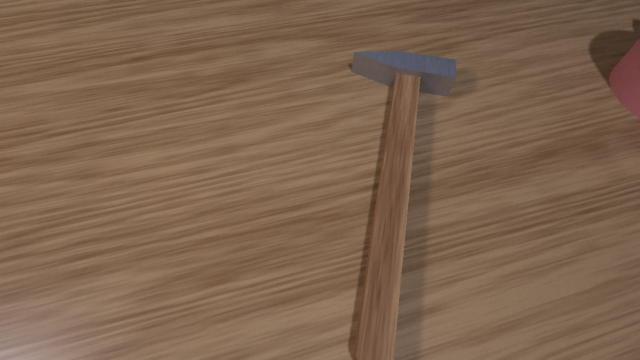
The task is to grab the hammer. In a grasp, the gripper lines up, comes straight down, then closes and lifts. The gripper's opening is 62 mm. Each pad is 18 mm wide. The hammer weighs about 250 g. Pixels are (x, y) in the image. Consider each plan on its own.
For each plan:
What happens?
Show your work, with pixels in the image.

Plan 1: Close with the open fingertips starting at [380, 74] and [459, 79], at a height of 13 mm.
Way in: a finger hits the hammer at [381, 59].
Answer: A finger hits the hammer on the way in.

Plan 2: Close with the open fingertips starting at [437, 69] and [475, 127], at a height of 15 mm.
Way in: a finger hits the hammer at [428, 65].
Answer: A finger hits the hammer on the way in.

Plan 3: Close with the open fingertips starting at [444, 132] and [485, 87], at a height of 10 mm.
Way in: clear.
Between the pads: nothing. They close 11 mm to the side of it.
Answer: The fingers miss it, and close on air.
